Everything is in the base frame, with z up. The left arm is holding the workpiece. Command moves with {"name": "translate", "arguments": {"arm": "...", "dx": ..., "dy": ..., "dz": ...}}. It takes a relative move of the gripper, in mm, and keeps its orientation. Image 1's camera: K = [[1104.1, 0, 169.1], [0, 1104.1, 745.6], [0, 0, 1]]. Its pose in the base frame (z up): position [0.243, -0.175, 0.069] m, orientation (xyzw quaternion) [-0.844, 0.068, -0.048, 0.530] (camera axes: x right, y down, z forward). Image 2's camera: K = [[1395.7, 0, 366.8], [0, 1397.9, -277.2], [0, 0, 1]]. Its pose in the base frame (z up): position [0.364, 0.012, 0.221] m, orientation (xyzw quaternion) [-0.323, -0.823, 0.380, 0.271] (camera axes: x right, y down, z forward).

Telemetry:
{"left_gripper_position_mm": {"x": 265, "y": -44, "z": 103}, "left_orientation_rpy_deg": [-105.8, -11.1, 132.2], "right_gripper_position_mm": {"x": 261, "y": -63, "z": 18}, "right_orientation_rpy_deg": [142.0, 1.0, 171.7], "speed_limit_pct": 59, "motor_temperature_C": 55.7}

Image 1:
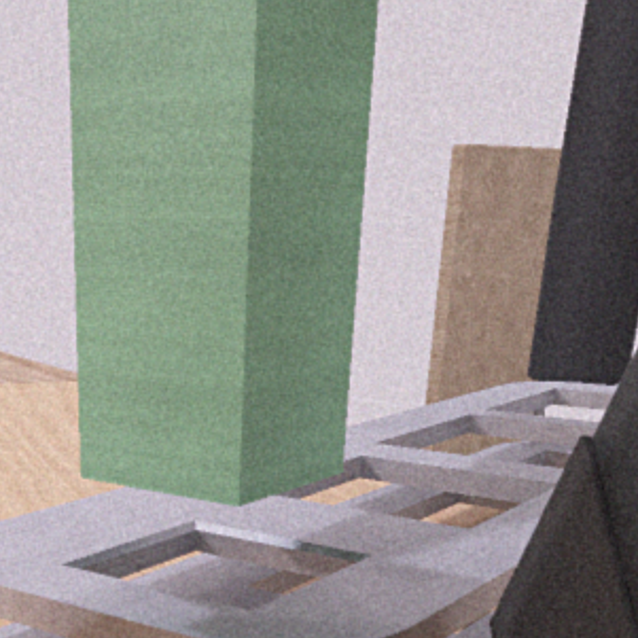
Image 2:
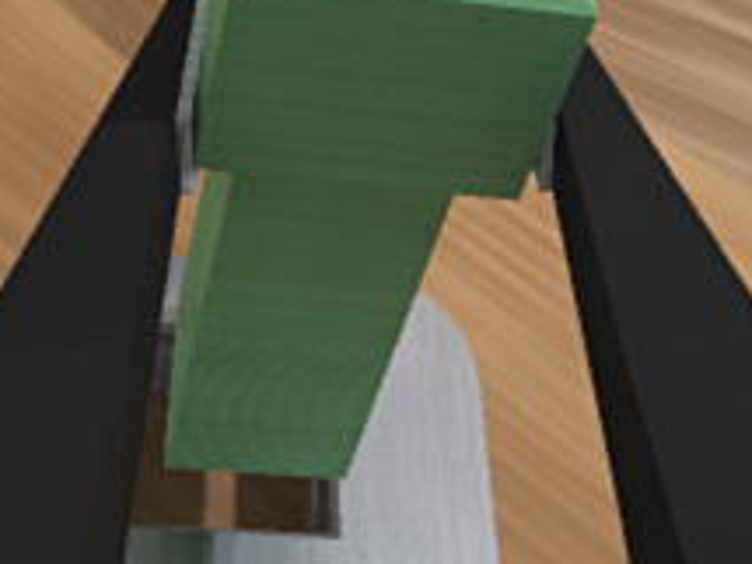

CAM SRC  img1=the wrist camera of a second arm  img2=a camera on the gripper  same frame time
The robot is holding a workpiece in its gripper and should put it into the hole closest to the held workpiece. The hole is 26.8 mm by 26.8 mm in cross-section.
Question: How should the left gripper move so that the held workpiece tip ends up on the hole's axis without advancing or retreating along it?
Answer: {"name": "translate", "arguments": {"arm": "left", "dx": 1, "dy": -1, "dz": 0}}
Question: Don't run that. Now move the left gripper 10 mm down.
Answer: {"name": "translate", "arguments": {"arm": "left", "dx": 0, "dy": 0, "dz": -10}}
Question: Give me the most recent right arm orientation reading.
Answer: [142.0, 1.0, 171.7]
